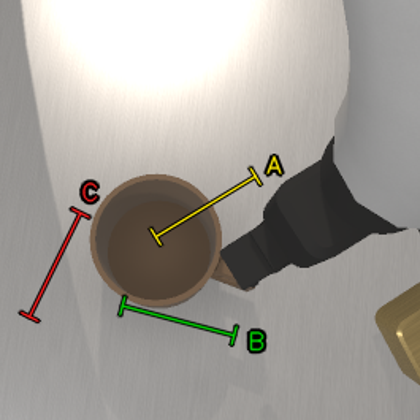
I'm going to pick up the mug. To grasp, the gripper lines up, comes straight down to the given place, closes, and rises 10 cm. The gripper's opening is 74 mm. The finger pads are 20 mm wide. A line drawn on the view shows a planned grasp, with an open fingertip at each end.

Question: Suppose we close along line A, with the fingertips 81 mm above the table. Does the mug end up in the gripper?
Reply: Yes.
